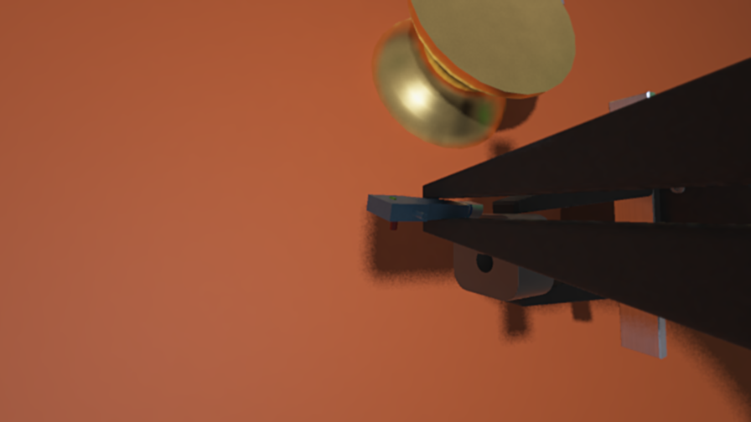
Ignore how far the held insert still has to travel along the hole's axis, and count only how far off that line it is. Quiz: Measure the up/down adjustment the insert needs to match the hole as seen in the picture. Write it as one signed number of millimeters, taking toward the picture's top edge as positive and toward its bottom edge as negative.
-17.6 mm
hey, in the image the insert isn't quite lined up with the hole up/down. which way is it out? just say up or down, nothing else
up
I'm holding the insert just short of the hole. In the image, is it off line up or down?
up
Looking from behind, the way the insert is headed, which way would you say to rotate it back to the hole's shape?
Counterclockwise.
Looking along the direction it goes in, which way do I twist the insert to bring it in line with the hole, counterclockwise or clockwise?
Twist it 12.4° counterclockwise.
